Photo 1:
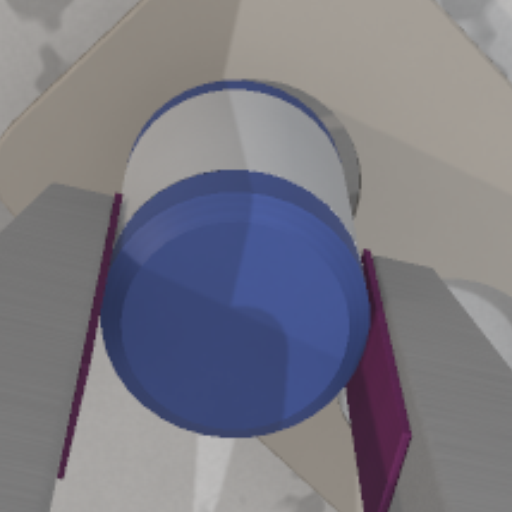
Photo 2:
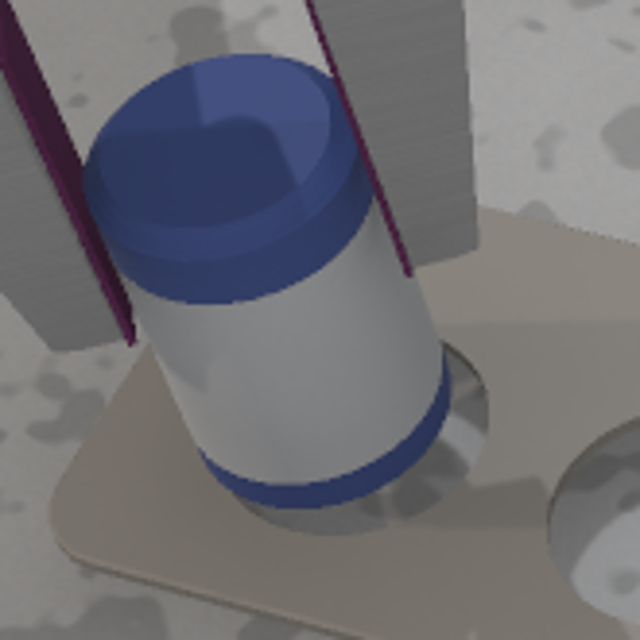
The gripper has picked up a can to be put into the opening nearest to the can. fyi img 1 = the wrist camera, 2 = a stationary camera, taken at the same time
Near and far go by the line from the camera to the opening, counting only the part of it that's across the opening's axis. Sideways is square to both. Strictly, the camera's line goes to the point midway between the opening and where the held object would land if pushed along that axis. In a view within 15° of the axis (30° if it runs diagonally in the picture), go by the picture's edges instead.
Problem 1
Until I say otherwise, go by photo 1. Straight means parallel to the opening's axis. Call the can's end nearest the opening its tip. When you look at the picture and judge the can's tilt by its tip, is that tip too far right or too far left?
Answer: The tip is too far right.
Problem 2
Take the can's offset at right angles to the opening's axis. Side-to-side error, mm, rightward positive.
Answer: -1.5 mm
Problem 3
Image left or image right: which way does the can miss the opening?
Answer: Image left
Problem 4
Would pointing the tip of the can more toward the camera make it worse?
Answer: No
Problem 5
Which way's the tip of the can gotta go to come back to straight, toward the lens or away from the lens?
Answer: Toward
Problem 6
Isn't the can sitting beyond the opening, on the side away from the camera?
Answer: No
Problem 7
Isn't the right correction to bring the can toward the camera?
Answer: No
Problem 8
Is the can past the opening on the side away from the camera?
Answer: No
